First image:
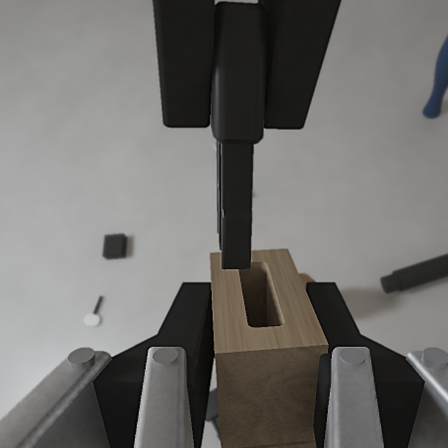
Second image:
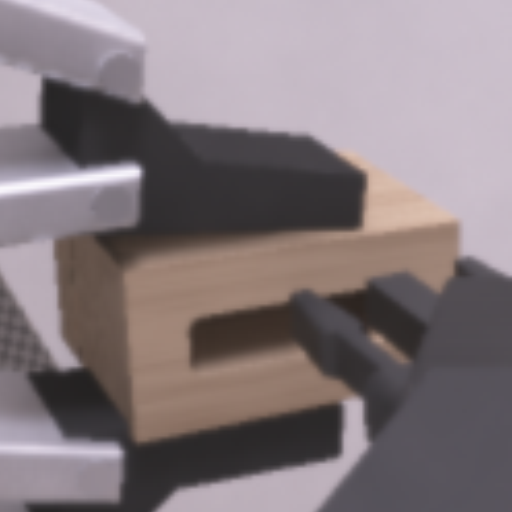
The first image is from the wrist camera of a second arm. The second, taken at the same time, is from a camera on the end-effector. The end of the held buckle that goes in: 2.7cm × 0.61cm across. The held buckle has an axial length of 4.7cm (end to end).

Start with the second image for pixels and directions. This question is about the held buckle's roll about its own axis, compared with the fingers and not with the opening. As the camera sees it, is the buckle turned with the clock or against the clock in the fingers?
with

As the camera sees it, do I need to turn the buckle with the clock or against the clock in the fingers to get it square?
against
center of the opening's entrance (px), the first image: (258, 290)

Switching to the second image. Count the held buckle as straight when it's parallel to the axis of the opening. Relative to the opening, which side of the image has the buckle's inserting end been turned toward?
Left

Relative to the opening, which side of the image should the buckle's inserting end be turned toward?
Right
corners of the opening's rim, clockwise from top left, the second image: (187, 318), (411, 280), (412, 335), (191, 377)
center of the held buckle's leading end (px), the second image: (384, 296)

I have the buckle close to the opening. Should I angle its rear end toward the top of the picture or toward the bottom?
Top

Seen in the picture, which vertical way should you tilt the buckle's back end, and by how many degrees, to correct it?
Up, 3°
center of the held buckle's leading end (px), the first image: (232, 247)
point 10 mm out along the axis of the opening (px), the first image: (258, 251)
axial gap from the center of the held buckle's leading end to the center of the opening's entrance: 7.7 mm

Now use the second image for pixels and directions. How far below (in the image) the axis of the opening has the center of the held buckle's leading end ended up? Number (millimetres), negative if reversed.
-5.1

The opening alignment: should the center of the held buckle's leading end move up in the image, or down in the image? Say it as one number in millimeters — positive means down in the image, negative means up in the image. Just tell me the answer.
5.1
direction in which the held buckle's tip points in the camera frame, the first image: [-0.03, 0.90, 0.44]
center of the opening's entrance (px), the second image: (304, 327)
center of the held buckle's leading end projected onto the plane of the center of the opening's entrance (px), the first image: (233, 276)
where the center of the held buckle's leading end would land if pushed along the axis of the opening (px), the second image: (360, 277)

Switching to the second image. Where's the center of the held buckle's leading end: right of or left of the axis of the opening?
right
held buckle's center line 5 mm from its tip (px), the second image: (403, 310)
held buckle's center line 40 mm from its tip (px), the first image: (233, 55)
